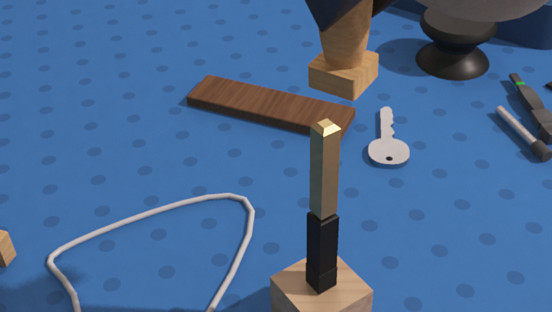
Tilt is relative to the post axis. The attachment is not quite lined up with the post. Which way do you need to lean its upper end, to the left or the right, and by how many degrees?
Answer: To the right, 2°
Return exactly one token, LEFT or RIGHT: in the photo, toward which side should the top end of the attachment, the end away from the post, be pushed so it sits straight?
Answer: RIGHT
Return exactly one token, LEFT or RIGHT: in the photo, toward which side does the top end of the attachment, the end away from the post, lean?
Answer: LEFT
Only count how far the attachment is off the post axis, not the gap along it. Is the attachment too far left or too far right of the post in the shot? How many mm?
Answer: Right, 5.2 mm
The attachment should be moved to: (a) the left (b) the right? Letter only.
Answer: a
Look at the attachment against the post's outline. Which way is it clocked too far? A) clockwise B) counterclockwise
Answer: B
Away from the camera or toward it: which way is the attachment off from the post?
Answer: away
